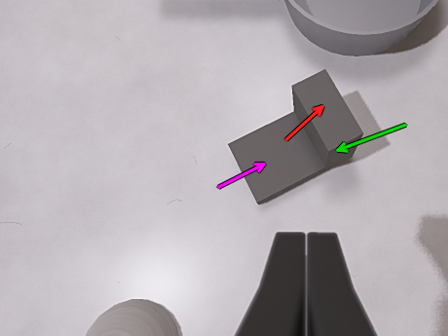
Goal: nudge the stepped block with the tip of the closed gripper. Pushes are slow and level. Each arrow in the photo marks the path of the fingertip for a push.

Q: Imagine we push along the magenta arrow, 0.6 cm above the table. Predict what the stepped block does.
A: It slides along with almost no turn.
